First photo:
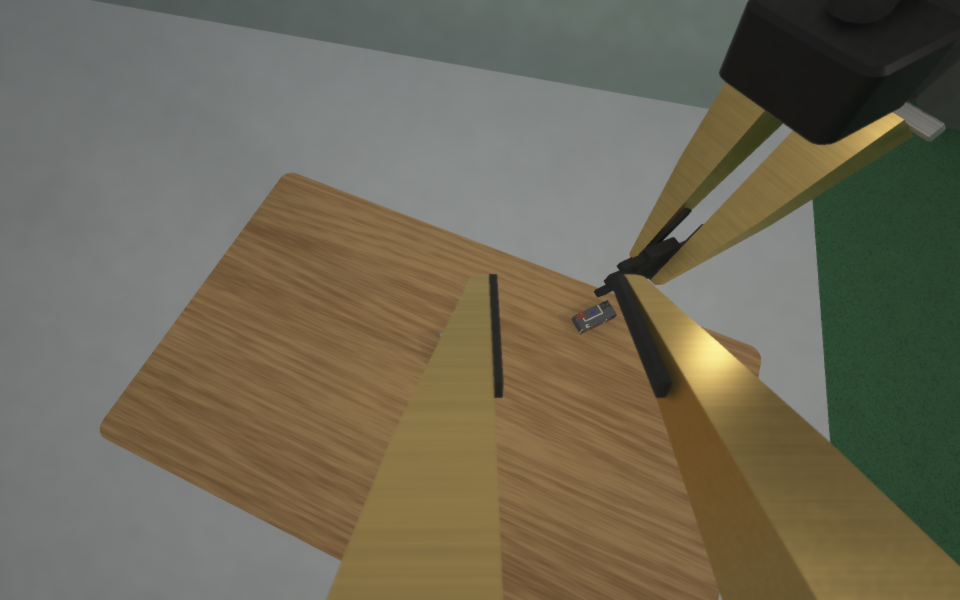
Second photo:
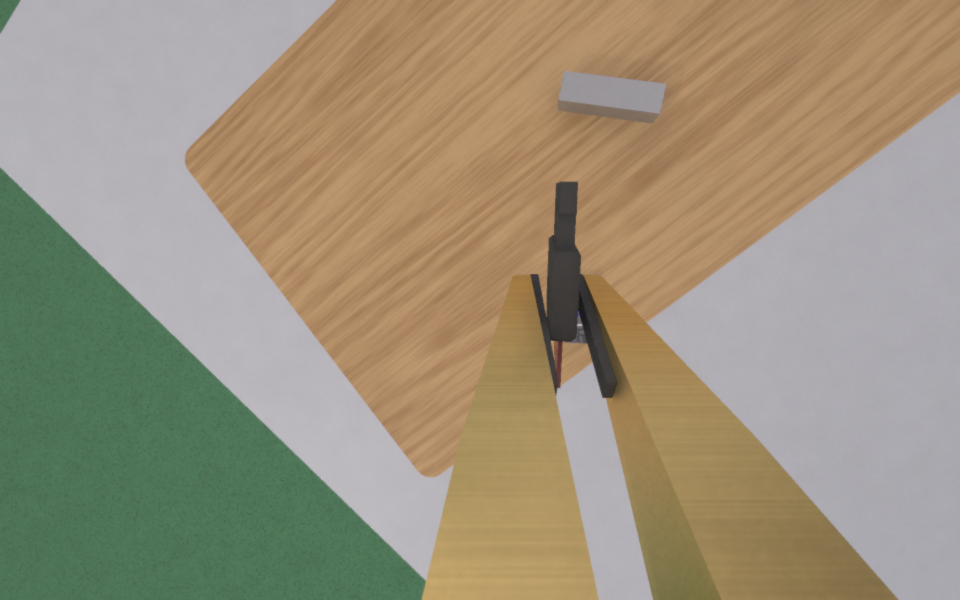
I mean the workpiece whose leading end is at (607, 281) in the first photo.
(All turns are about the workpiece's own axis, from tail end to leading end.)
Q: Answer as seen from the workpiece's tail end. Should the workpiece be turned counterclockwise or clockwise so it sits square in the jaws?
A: clockwise
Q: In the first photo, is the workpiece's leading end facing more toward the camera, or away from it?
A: toward
